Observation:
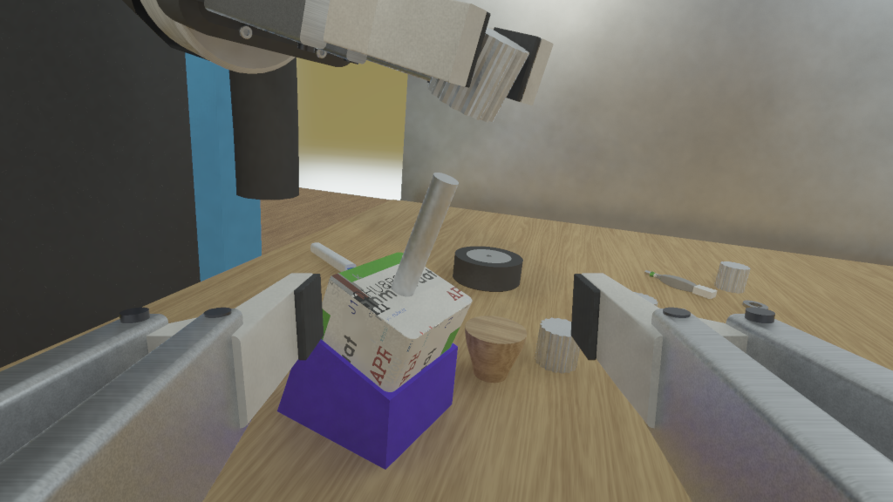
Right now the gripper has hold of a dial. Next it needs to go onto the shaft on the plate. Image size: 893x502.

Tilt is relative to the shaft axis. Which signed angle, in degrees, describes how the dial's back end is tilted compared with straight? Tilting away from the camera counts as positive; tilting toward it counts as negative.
-5°
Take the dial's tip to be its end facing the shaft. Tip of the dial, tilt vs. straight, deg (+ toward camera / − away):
-5°
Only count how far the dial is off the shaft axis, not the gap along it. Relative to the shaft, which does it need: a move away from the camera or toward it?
away
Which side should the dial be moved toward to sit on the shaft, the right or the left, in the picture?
right
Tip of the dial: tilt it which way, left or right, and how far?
5° to the right
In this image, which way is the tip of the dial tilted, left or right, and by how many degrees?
Left, 5 degrees
